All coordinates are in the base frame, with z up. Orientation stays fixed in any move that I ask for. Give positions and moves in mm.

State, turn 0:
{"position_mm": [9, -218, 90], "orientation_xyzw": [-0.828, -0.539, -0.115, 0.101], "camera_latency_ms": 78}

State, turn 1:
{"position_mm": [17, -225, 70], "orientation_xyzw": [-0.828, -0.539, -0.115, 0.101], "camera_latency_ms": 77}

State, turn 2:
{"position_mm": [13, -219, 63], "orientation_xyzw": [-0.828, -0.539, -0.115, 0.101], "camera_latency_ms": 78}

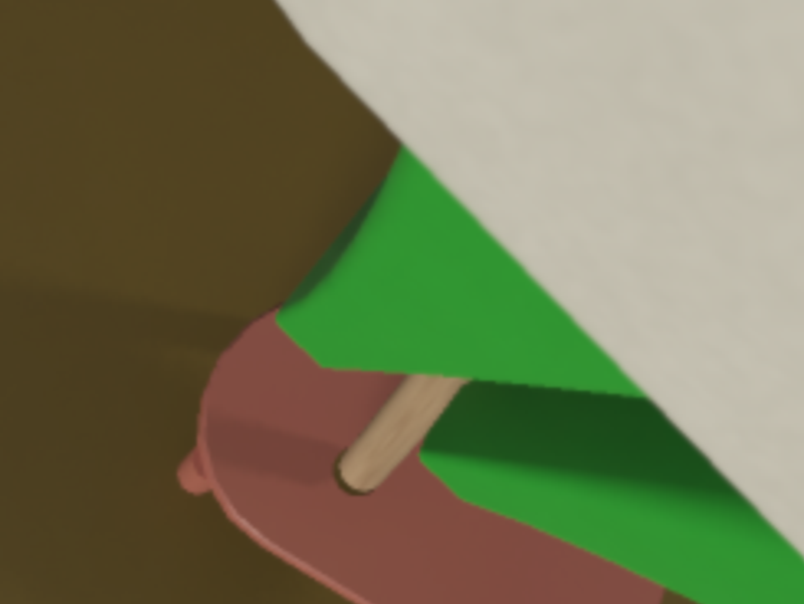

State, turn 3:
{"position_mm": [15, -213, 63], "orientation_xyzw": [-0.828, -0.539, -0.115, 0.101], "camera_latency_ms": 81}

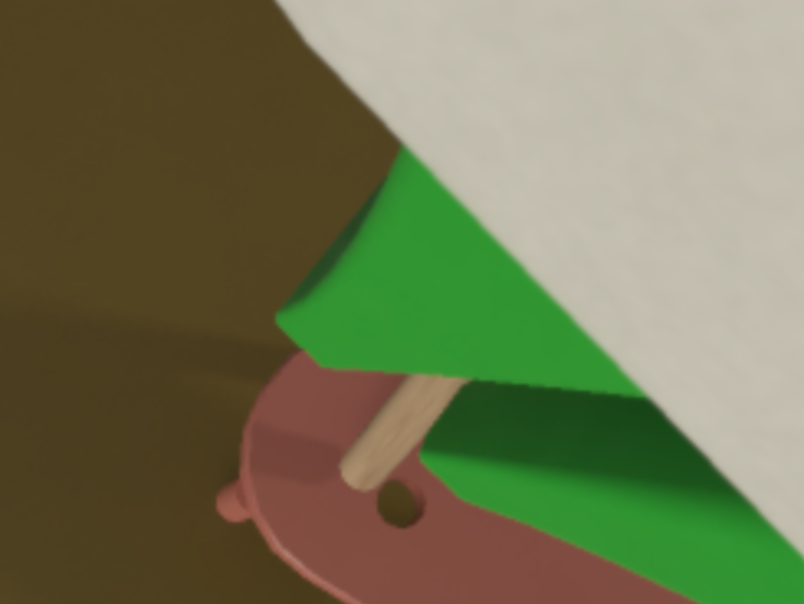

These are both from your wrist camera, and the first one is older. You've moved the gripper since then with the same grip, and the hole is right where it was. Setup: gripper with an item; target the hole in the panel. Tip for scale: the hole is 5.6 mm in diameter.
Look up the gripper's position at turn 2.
[13, -219, 63]

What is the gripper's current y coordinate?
-213 mm

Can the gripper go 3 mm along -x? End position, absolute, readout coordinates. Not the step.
[12, -213, 63]
